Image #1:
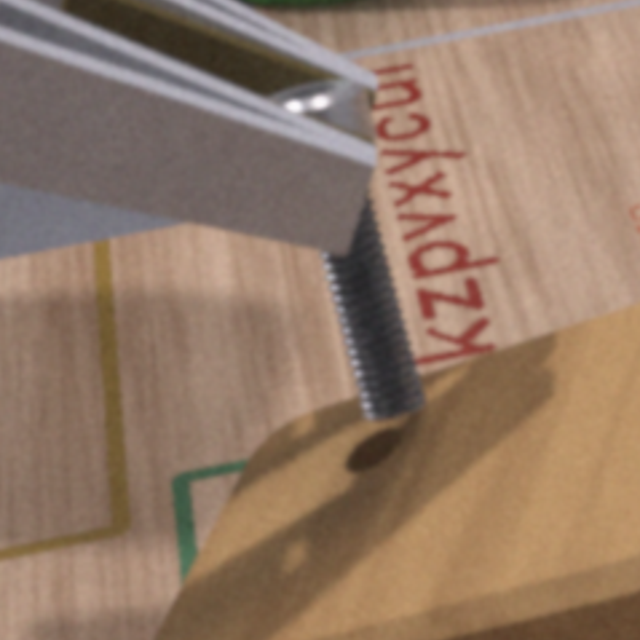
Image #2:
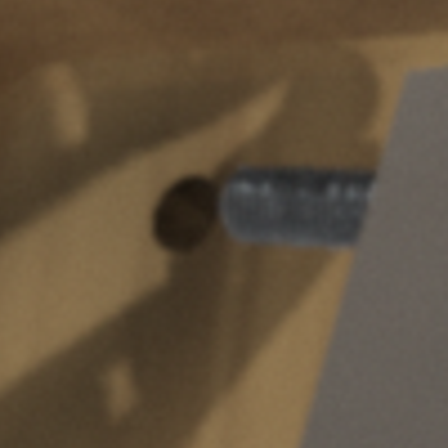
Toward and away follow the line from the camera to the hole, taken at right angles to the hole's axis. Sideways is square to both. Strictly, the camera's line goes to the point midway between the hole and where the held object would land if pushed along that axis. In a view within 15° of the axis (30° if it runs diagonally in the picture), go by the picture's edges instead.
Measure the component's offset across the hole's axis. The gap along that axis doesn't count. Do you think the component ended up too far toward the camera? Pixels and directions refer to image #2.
No

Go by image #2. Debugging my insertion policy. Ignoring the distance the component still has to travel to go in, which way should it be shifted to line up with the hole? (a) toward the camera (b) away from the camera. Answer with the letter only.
a

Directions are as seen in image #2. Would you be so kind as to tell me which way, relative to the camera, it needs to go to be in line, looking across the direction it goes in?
Toward the camera

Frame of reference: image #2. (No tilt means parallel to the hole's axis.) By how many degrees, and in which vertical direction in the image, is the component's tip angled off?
20° down

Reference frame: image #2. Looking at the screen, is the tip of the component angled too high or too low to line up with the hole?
Too low

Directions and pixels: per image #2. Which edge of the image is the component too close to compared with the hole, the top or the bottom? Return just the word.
top

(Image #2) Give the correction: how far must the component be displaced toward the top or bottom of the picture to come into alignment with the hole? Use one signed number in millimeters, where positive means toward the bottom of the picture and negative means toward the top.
+2.5 mm

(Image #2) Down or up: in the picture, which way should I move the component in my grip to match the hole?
down
